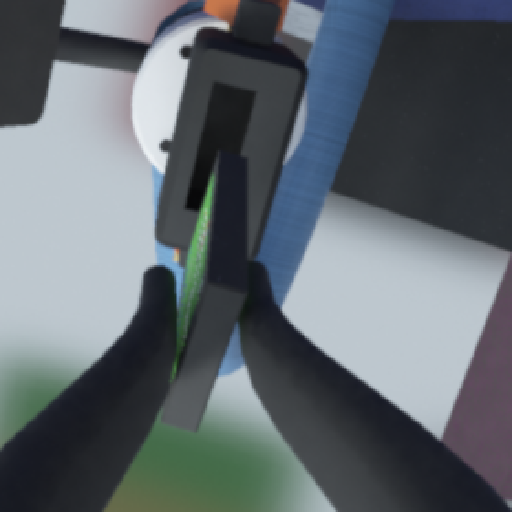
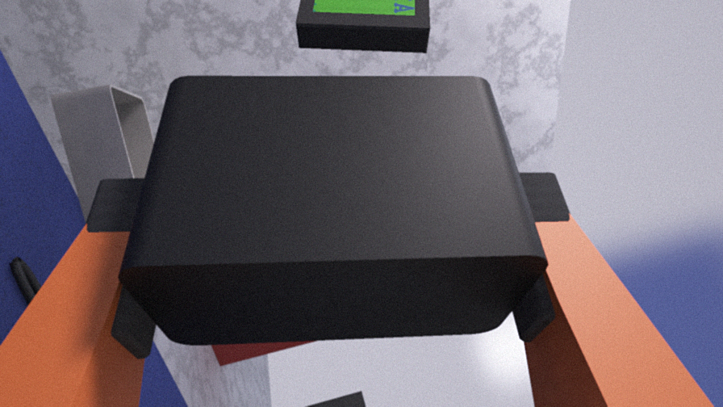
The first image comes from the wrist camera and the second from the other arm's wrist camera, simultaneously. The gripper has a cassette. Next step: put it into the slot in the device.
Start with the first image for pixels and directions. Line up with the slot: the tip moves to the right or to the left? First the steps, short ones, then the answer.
Tip at [215, 211], slot at [219, 152]
Gap along the axis ≈ 26.0 mm
Pushed straight in, it lands at [212, 182]
Its miss has a component of 6.6 px to the left
Scale that way ≈ 3.63 px/mm
Offset = 6.6 / 3.63 = 1.8 mm
Answer: right
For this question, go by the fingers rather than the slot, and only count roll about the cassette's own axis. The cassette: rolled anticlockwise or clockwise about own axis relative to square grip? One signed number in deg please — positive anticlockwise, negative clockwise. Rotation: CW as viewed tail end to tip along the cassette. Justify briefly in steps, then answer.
Across its tip, its midline runs from [203, 207] to [226, 214]
Square in the fingers, that would run from [203, 211] to [227, 210]
So it's rolled about 18° clockwise
Answer: -18
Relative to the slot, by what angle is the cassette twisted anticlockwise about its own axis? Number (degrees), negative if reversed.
-3
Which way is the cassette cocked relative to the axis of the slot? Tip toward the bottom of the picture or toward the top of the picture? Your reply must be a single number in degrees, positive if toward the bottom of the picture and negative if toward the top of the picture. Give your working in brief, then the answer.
Tip at [215, 211]
50 mm back along its center line: [206, 313]
If it were straight, that would be at [222, 290]
The difference has a component of 24.0 px toward the bottom of the picture
At about 4.78 px/mm, that's 24.0 / 4.78 = 5.0 mm
Its tail end leans asin(5.0 / 50) = 6° that way, so its tip points toward the top of the picture
Answer: -6
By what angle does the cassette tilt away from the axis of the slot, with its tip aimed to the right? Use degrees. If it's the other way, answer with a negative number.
4
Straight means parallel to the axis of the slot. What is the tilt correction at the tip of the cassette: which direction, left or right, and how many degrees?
Left, 4°
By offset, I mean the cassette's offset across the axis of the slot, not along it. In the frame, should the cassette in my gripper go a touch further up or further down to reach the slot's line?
up
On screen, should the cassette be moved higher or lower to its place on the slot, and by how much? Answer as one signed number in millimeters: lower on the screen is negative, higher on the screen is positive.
+8.7 mm
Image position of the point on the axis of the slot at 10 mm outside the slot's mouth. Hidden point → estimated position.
[220, 160]
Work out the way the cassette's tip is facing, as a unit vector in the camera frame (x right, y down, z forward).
[0.07, -0.48, 0.87]
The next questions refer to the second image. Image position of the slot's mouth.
[326, 117]
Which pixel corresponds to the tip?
[362, 39]
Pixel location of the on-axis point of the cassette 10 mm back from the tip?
[364, 13]
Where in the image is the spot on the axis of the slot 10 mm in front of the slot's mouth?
[325, 84]
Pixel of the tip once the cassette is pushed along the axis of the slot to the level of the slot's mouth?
[370, 117]
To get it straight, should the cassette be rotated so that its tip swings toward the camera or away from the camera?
Toward the camera
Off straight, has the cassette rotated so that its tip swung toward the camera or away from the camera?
Away from the camera
